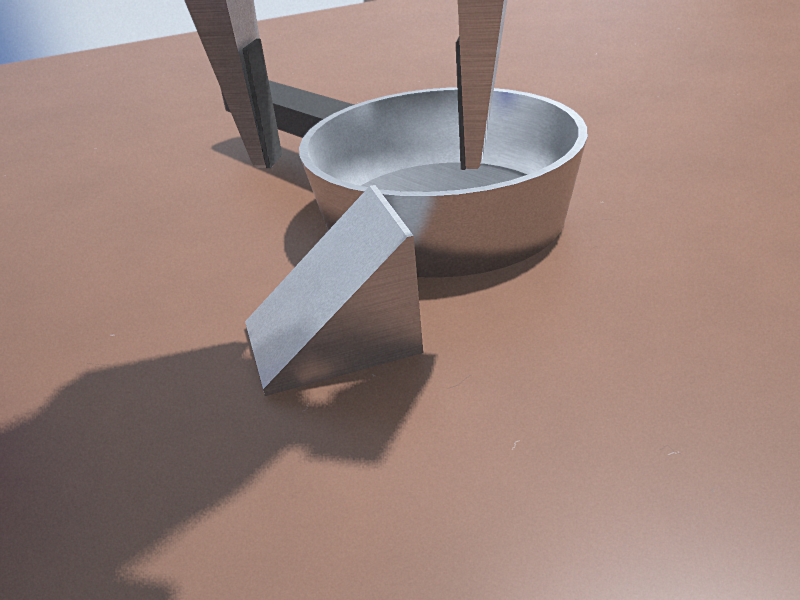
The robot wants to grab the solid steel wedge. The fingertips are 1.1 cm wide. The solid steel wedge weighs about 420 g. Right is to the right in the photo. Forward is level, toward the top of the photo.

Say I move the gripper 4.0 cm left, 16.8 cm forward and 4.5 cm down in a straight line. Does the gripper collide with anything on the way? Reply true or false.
true
